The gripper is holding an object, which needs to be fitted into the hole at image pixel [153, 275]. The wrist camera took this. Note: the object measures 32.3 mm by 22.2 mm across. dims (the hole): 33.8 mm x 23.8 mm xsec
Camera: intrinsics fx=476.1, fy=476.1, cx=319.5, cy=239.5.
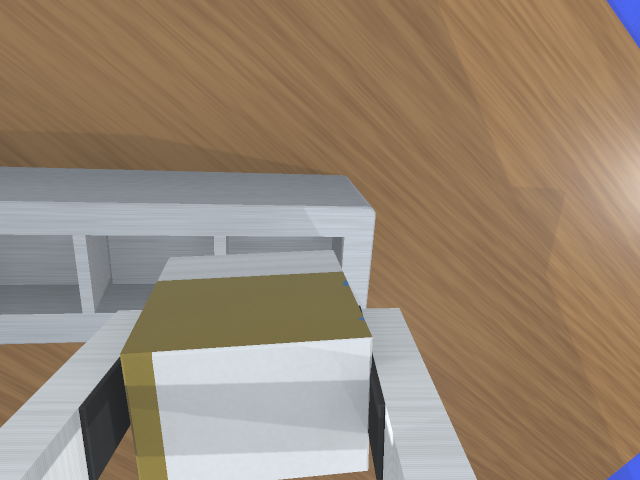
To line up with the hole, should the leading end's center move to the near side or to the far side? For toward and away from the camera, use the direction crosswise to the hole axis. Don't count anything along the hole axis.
Far side
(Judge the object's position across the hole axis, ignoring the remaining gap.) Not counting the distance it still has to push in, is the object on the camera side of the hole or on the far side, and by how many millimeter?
On the camera side, 17.7 mm.
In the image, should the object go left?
Yes
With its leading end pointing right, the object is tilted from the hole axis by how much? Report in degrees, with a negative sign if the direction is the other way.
+1
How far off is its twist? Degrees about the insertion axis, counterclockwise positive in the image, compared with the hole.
+3
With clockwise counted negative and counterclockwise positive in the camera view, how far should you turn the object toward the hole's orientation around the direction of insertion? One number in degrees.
-3°
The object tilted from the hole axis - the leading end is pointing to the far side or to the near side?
Far side
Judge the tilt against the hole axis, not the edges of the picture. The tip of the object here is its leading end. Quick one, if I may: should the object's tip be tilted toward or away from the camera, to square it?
Toward
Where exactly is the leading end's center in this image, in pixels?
(255, 303)
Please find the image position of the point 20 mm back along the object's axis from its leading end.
(254, 355)
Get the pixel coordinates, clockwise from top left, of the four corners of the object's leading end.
(169, 256), (332, 249), (332, 345), (180, 355)
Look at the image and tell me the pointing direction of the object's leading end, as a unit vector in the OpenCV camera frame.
[-0.12, -0.31, 0.94]
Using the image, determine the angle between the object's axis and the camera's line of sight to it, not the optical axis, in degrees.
25
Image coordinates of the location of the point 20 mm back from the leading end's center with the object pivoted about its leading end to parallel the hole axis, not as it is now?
(256, 359)
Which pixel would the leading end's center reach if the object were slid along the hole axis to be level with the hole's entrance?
(254, 238)
